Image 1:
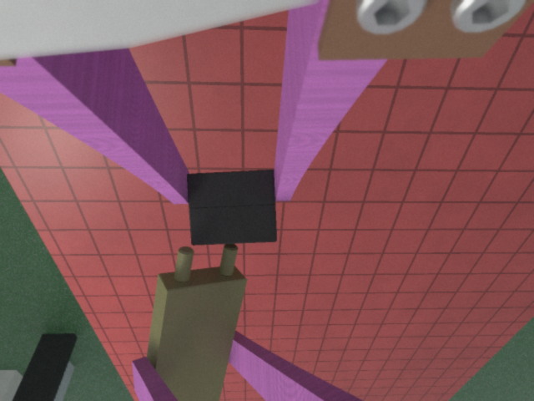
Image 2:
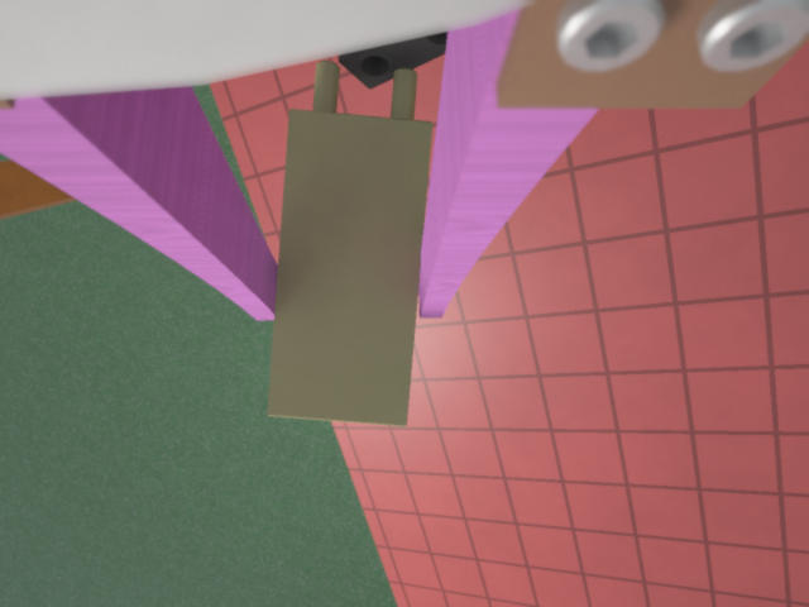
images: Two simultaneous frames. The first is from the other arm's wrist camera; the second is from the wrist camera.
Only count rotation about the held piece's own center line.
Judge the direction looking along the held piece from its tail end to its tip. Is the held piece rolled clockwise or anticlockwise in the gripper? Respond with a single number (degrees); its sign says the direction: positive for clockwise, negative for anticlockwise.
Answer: -1
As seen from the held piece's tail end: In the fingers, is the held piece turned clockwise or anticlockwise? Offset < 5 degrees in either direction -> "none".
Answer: none
